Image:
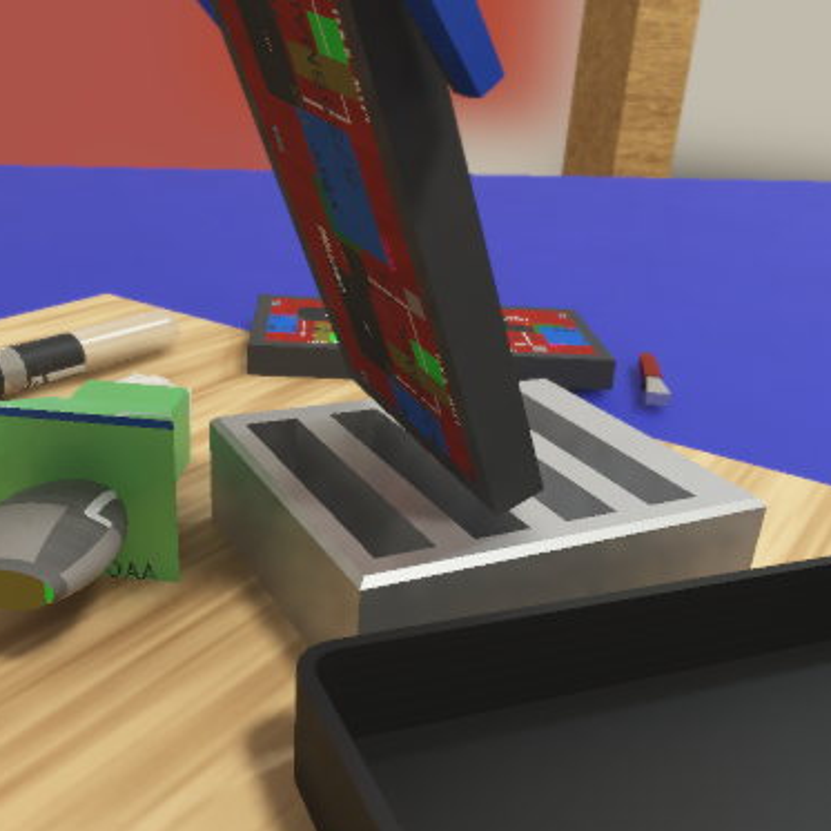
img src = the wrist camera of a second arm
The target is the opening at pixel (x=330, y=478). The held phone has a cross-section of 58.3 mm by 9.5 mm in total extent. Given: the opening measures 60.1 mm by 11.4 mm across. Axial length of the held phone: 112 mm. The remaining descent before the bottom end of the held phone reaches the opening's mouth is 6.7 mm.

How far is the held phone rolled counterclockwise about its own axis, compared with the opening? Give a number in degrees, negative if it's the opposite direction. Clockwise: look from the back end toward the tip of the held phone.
-1
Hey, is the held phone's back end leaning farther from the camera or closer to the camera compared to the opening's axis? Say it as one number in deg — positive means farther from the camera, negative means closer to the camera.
-16
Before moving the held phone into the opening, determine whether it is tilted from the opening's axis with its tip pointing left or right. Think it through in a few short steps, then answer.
Tip at [437, 429]
50 mm back along its center line: [361, 187]
If it were straight, that would be at [462, 152]
The difference has a component of 99.6 px left
At about 6.14 px/mm, that's 99.6 / 6.14 = 16.2 mm
Its back end leans asin(16.2 / 50) = 19° that way, so its tip points right
Final answer: Right
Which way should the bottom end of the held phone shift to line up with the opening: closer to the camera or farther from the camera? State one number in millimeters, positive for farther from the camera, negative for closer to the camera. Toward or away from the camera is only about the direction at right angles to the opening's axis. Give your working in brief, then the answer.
Tip at [437, 429], opening at [330, 478]
Gap along the axis ≈ 6.7 mm
Pushed straight in, it lands at [434, 461]
Its miss has a component of 23.5 px farther from the camera
Scale that way ≈ 2.16 px/mm
Offset = 23.5 / 2.16 = 10.9 mm
Final answer: -10.9
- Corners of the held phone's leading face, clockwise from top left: [351, 380], [389, 358], [544, 491], [498, 518]
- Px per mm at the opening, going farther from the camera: 2.3
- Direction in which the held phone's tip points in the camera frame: [0.27, 0.70, 0.66]
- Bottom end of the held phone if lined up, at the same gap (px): [331, 445]
